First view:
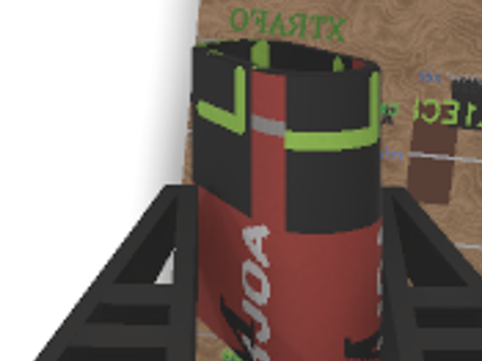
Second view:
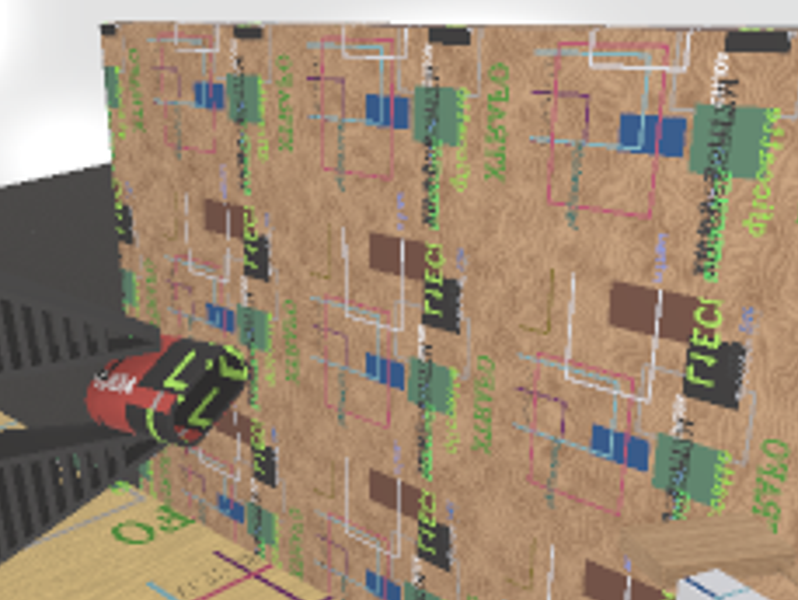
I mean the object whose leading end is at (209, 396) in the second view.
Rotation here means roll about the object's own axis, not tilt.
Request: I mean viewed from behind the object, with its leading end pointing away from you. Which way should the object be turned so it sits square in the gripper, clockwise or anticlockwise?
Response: anticlockwise
